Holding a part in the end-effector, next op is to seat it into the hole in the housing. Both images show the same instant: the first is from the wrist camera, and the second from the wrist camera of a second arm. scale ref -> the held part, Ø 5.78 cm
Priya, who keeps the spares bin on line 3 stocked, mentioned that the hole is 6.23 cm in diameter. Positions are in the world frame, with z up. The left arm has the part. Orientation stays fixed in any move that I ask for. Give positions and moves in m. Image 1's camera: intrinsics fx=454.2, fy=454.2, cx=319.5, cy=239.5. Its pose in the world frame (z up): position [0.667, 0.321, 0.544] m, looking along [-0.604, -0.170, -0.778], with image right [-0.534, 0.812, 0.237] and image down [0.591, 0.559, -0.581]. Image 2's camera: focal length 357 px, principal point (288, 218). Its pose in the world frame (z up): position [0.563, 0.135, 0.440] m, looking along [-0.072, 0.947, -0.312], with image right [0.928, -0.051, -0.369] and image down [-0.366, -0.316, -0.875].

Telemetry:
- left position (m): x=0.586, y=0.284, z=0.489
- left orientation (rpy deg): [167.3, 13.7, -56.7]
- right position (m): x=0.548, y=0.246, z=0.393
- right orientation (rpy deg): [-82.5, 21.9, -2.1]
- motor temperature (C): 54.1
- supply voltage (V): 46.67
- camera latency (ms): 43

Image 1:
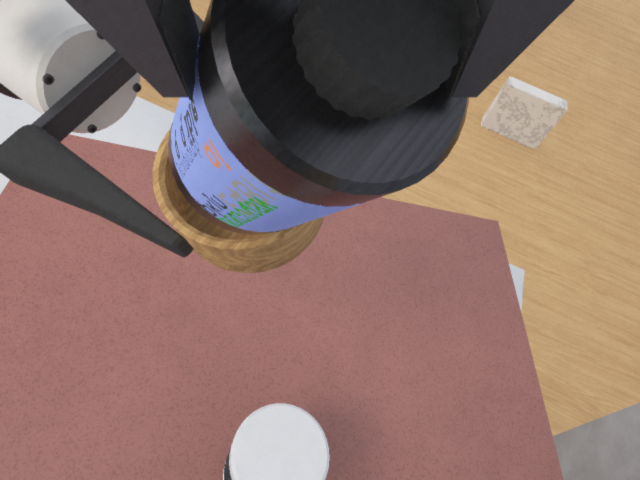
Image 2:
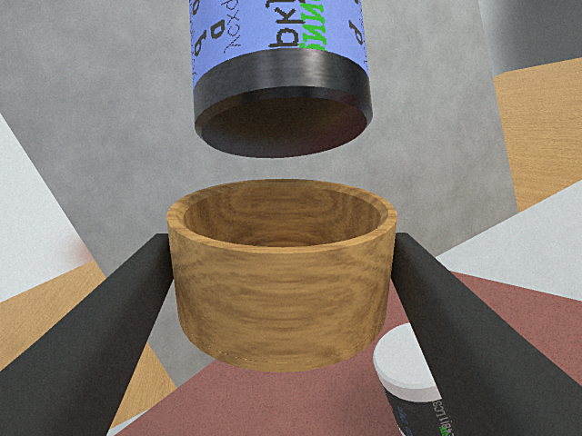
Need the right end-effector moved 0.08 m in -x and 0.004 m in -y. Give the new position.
x=0.468, y=0.242, z=0.393
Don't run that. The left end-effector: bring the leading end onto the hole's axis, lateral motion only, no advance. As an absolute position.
x=0.585, y=0.273, z=0.489
